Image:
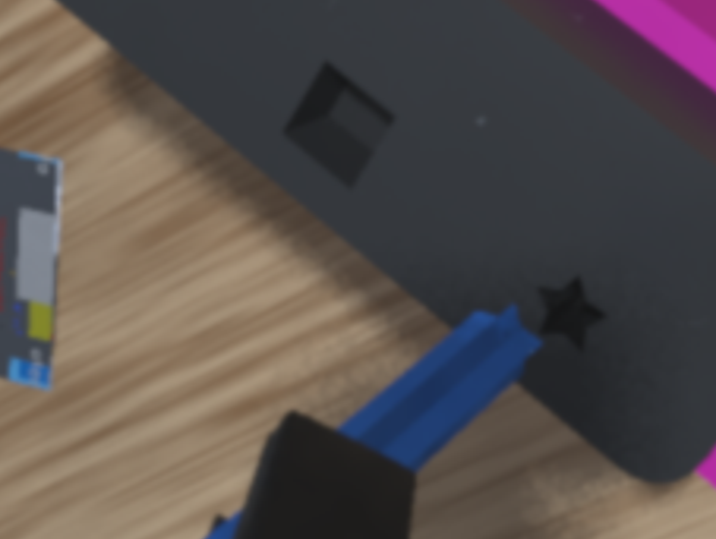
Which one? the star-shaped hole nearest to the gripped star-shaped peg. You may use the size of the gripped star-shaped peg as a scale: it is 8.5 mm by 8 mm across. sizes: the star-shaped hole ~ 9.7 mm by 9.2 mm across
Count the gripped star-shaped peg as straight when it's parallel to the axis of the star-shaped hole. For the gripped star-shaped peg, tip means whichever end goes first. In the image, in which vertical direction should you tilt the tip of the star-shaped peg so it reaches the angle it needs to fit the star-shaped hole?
Down
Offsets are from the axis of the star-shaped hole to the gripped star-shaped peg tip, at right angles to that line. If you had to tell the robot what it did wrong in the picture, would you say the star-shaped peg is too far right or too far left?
I'd say it's too far right.
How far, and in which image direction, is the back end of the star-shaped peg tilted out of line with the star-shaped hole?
6.7° to the left
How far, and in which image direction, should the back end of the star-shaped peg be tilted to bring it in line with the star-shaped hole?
6.7° to the right
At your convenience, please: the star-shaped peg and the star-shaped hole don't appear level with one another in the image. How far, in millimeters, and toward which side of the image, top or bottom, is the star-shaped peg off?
Toward the top, 3.2 mm
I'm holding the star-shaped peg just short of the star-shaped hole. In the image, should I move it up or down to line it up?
down
